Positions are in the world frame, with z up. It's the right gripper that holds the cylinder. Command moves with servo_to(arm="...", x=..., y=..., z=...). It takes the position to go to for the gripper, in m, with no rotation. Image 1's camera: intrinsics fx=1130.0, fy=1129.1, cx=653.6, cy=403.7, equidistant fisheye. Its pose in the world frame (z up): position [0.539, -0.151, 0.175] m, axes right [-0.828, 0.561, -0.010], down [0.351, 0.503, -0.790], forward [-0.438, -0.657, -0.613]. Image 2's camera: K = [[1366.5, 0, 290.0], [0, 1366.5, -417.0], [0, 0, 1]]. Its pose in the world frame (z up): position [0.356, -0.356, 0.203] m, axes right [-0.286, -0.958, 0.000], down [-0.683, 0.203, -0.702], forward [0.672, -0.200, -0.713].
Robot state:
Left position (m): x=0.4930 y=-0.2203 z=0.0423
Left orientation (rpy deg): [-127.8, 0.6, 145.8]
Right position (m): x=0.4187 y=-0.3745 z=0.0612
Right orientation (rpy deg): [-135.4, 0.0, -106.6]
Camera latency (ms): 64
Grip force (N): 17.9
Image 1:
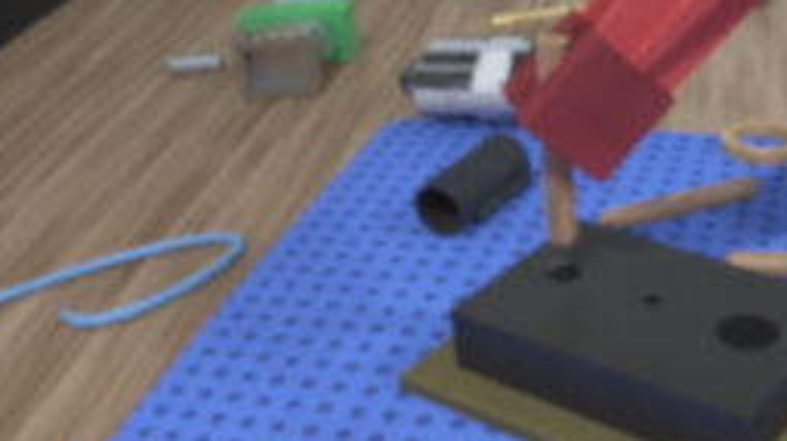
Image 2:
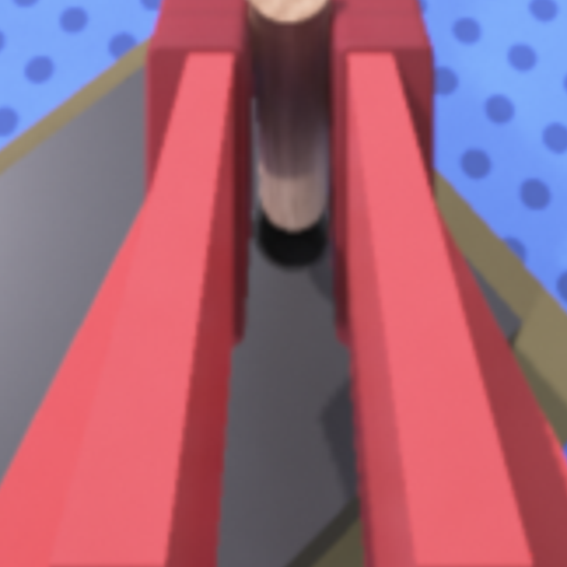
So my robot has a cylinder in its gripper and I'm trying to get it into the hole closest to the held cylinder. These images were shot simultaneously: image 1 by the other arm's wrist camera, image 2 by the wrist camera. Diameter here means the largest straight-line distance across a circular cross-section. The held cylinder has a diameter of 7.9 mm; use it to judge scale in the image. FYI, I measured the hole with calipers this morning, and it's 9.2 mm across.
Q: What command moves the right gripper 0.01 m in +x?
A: servo_to(arm="right", x=0.4287, y=-0.3745, z=0.0612)

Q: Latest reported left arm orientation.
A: [-127.8, 0.6, 145.8]

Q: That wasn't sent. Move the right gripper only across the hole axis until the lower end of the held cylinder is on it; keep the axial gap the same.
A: servo_to(arm="right", x=0.4188, y=-0.3745, z=0.0612)
